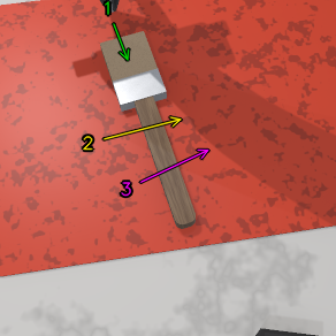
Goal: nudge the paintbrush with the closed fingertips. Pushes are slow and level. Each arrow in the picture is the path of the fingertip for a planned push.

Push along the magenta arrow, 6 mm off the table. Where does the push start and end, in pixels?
From [140, 182] to [207, 150]

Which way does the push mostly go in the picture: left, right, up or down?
right

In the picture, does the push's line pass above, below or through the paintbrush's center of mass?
Below it

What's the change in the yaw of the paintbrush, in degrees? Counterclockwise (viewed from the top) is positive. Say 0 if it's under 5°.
28
